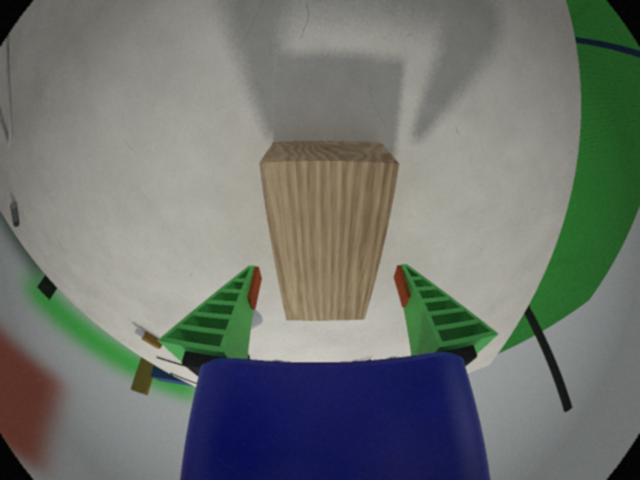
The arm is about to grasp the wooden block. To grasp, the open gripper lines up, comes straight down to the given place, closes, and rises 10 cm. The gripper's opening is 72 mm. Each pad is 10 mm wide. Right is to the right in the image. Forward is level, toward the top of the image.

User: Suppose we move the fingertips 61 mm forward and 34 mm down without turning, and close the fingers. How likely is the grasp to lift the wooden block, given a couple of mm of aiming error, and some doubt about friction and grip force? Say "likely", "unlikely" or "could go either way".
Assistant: could go either way

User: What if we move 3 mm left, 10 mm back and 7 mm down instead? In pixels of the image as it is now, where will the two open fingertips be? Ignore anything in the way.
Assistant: [261, 275] and [384, 274]

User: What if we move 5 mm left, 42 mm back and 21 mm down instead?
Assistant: [268, 290] and [368, 290]

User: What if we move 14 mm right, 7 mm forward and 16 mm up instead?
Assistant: [280, 287] and [430, 283]

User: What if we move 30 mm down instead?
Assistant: [269, 237] and [383, 236]
